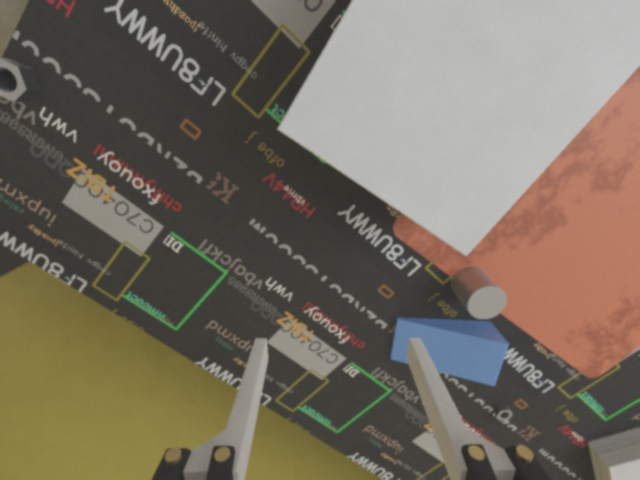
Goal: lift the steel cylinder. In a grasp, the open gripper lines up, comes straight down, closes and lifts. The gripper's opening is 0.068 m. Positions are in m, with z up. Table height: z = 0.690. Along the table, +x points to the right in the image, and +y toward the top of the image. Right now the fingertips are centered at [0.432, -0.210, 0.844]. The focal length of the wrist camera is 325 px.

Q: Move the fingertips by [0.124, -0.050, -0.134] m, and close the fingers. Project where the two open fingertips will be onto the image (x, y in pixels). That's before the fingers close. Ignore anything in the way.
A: [424, 292] and [497, 292]

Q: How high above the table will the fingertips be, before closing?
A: 0.019 m

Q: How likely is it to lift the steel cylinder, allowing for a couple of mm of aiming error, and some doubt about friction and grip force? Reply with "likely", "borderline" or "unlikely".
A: likely

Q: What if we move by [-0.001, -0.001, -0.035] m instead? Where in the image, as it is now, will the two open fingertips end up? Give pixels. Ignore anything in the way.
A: [275, 308] and [391, 308]

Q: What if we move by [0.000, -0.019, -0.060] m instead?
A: [281, 311] and [382, 311]

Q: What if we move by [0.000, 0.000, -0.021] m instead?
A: [272, 323] and [398, 323]

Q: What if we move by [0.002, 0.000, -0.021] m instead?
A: [276, 322] and [401, 321]

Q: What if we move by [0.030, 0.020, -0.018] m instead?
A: [329, 293] and [461, 293]

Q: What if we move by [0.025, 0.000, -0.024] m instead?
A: [318, 318] and [441, 318]

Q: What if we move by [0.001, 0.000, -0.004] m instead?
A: [271, 343] and [408, 343]

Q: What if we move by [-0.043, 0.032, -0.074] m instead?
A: [215, 233] and [318, 233]
